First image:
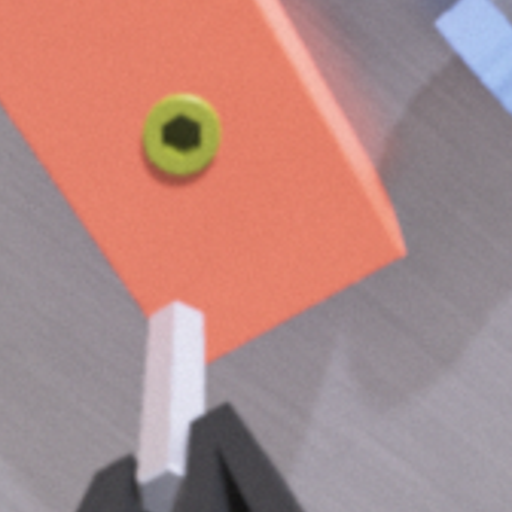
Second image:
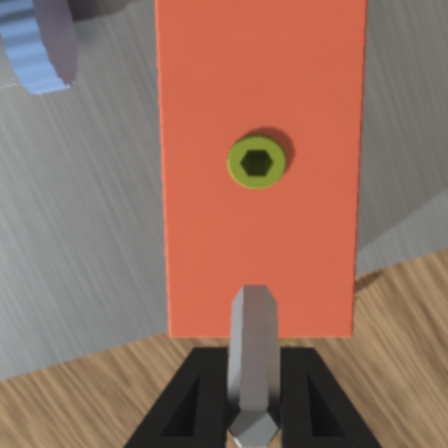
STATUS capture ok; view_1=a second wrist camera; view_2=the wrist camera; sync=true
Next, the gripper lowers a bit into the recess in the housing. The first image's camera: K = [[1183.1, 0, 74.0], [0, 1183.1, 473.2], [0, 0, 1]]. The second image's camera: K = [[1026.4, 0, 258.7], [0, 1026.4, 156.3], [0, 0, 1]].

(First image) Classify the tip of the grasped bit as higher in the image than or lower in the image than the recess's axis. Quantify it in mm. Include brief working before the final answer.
Tip at [177, 326], recess at [181, 136]
Gap along the axis ≈ 68.9 mm
Pushed straight in, it lands at [204, 170]
Its miss has a component of 33.2 px toward the bottom of the picture
Scale that way ≈ 5.89 px/mm
Offset = 33.2 / 5.89 = 5.6 mm
=> lower, 5.6 mm
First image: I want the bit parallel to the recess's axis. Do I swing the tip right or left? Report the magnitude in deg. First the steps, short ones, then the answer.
Tip at [177, 326]
30 mm back along its center line: [171, 463]
If it were straight, that would be at [156, 443]
The difference has a component of 16.2 px right
At about 10.02 px/mm, that's 16.2 / 10.02 = 1.6 mm
Its tail end leans asin(1.6 / 30) = 3° that way, so its tip points left
=> right, 3 degrees
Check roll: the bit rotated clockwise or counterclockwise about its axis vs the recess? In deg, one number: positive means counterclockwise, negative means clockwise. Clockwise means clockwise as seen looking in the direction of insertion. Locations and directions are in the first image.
0
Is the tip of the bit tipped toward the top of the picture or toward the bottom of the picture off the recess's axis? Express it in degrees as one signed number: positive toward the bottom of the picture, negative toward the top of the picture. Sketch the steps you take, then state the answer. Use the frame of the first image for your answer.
Tip at [177, 326]
30 mm back along its center line: [171, 463]
If it were straight, that would be at [156, 443]
The difference has a component of 19.8 px toward the bottom of the picture
At about 8.76 px/mm, that's 19.8 / 8.76 = 2.3 mm
Its tail end leans asin(2.3 / 30) = 4° that way, so its tip points toward the top of the picture
=> -4
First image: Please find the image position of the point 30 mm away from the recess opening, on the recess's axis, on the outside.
[167, 187]
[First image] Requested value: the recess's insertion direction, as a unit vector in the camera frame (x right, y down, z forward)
[0.14, -0.49, 0.86]
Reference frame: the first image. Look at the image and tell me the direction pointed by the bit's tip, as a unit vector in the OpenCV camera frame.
[0.09, -0.56, 0.82]
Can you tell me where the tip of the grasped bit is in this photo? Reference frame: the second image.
[254, 301]
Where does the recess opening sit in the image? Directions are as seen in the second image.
[256, 163]
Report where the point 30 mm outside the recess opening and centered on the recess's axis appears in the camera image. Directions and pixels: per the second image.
[256, 226]
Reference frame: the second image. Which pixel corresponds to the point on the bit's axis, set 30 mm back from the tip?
[253, 404]
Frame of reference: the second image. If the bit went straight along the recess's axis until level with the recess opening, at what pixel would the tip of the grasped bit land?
[255, 134]
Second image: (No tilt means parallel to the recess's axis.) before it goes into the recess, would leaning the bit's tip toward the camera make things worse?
no
